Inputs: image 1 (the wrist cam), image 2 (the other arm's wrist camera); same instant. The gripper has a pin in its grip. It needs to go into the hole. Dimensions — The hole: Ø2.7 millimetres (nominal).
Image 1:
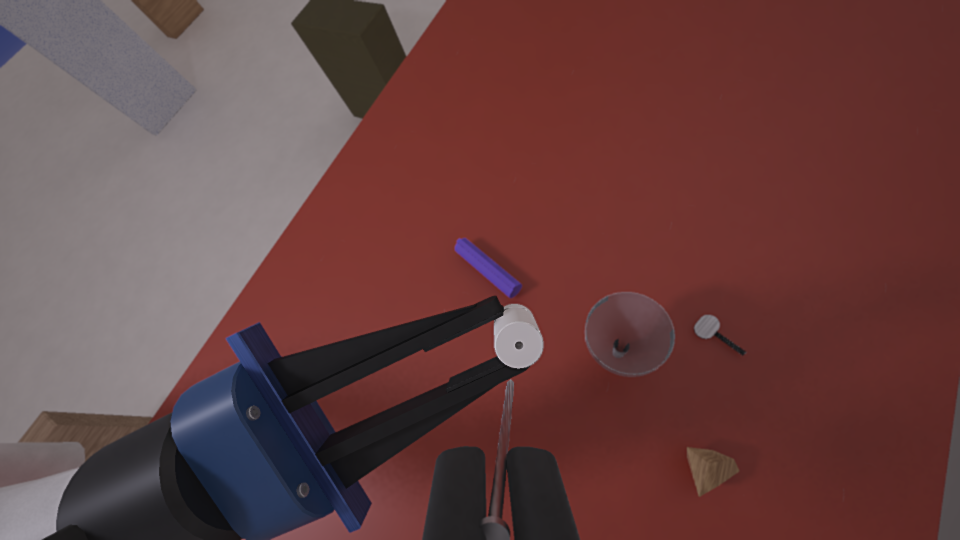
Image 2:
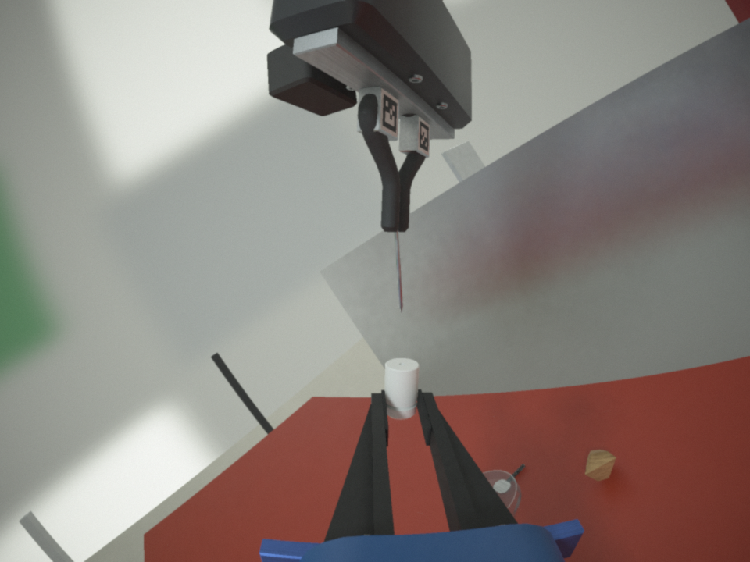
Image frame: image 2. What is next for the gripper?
Tilt the pin's back end 5° to the right and 4° away from the viewer, pivoting on its tip. Shift the pin 1 mm to the right and 4 mm away from the viewer. Then slide it straight in.
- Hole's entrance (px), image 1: (519, 345)
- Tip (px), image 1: (510, 379)
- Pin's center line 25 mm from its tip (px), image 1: (505, 429)
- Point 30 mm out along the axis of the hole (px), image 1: (528, 387)
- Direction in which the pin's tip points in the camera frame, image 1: [0.11, -0.10, 0.99]
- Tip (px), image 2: (401, 312)
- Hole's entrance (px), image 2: (402, 364)
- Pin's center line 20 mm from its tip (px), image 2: (398, 267)
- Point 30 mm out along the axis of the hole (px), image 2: (404, 300)
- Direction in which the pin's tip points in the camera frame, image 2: [0.07, 0.97, 0.23]
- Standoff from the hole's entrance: 25 mm
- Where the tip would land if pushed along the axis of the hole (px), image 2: (399, 367)
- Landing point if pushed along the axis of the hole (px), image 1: (506, 345)
